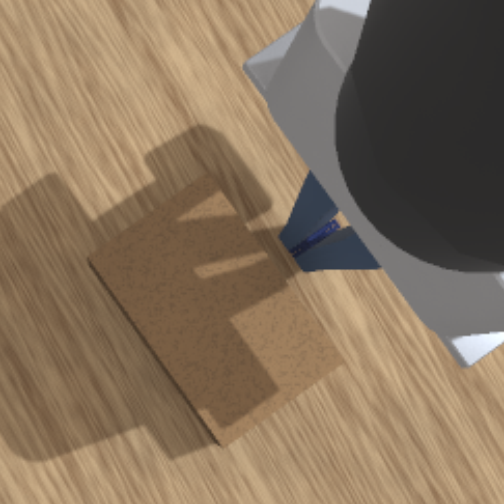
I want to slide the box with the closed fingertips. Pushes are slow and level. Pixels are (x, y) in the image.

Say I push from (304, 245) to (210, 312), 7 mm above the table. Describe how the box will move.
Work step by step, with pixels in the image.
In the image, it goes mostly left.
The center of mass is at (211, 311).
The push's line passes through the center of mass.
Pushing left, through the center of mass, slides it with almost no turn.
Answer: It slides along with almost no turn.
